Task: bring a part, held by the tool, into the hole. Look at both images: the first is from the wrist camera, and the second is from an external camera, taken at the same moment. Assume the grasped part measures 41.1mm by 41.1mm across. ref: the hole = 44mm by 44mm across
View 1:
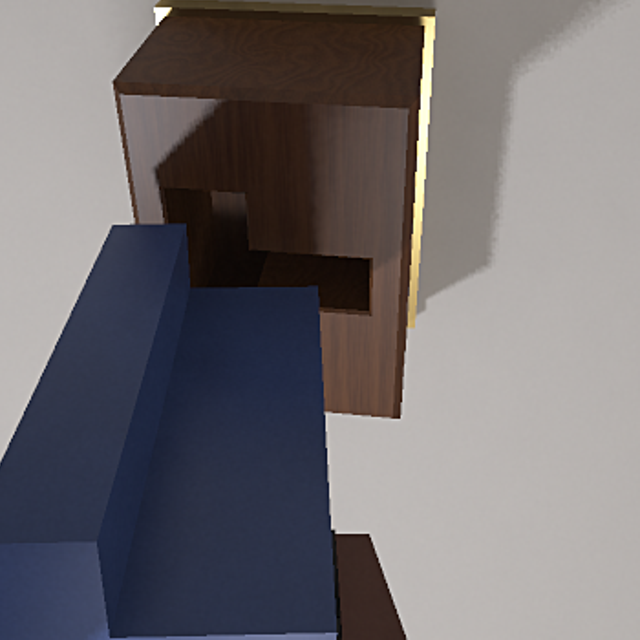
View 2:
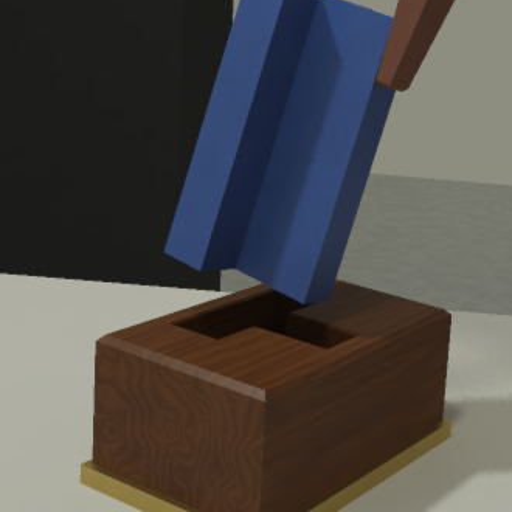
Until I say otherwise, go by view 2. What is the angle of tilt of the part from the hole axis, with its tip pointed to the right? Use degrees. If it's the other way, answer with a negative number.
-14
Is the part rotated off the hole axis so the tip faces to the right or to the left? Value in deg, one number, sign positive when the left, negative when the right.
14
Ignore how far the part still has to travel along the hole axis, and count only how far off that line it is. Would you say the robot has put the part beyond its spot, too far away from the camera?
Yes
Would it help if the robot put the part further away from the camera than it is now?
No
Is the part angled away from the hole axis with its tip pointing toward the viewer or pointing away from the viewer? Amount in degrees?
toward, 2°
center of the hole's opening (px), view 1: [270, 280]
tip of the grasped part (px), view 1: [220, 312]
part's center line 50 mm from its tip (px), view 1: [194, 476]
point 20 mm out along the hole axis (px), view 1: [252, 341]
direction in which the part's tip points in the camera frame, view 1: [-0.03, -0.39, 0.92]
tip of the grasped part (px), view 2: [263, 275]
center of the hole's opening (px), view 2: [282, 322]
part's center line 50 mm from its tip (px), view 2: [313, 114]
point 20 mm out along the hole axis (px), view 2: [286, 256]
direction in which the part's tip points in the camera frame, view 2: [-0.31, 0.95, 0.10]
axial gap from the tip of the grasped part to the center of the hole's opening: 0.0123 m
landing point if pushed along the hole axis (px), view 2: [261, 315]
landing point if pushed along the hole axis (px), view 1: [233, 276]
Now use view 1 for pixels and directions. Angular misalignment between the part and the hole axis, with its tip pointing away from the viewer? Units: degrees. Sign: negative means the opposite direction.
12
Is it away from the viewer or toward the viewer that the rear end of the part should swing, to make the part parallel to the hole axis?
away
